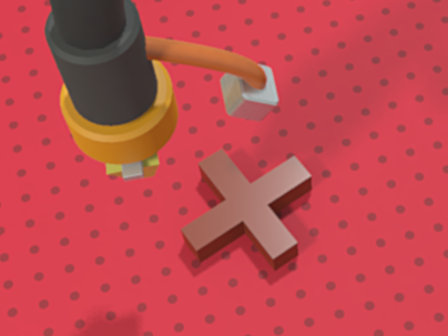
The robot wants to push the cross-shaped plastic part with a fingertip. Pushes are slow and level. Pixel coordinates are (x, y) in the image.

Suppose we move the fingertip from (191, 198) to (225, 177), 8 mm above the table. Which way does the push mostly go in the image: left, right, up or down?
right

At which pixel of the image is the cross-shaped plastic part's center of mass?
(247, 208)

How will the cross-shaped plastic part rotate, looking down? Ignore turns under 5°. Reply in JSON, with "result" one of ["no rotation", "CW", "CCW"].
{"result": "CW"}
